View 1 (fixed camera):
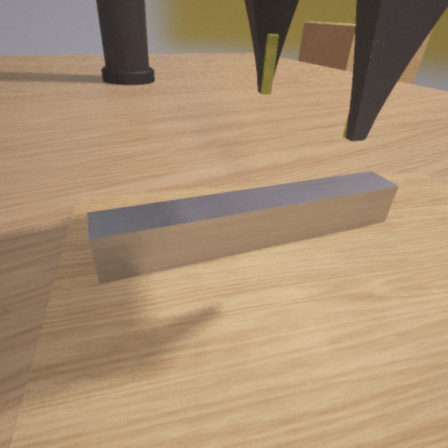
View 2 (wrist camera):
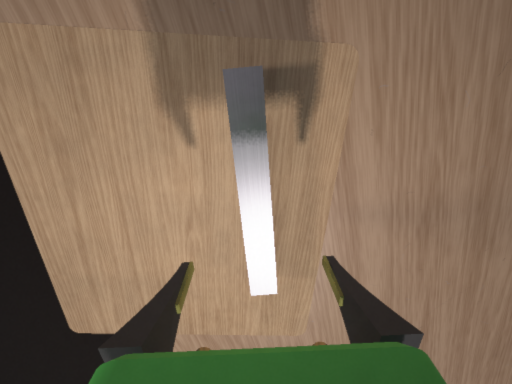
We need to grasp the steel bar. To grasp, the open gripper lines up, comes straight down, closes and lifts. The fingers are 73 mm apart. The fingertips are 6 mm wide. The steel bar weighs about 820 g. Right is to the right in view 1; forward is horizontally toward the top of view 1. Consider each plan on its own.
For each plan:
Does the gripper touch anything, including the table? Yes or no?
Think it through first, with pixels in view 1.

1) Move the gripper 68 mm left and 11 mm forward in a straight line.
Path of the gripper's tip: (299, 111) to (159, 99)
Height above the table: 71 mm to 71 mm
Nothing is in the way.
Answer: No

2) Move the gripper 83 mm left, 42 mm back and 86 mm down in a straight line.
Path of the gripper's tip: (299, 111) to (123, 298)
Height above the table: 71 mm to -15 mm
After 106 mm, a finger hits the table at (137, 228).
Answer: Yes

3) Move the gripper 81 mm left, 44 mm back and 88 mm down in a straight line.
Path of the gripper's tip: (299, 111) to (126, 304)
Height above the table: 71 mm to -17 mm
After 104 mm, a finger hits the table at (141, 228).
Answer: Yes
